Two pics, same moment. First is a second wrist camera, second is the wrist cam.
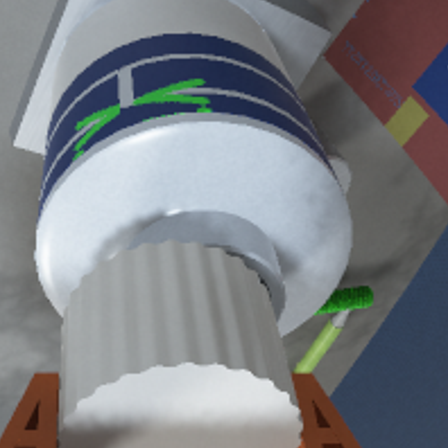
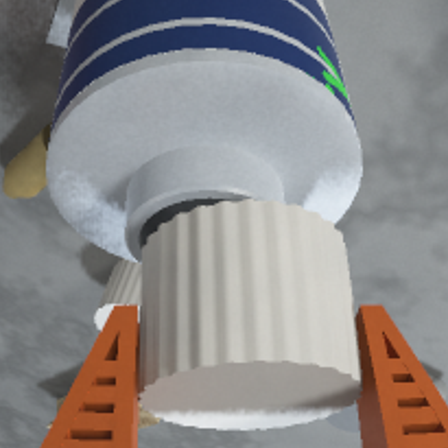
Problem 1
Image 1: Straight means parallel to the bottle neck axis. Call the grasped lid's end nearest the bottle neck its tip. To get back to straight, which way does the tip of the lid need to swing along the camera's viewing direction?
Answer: Toward the camera
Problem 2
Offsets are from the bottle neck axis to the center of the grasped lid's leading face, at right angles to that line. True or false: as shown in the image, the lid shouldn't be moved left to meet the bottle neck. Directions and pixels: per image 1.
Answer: True
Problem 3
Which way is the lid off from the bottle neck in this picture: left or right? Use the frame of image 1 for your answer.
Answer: left
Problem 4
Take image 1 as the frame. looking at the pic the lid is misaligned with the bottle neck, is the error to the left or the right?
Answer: to the left
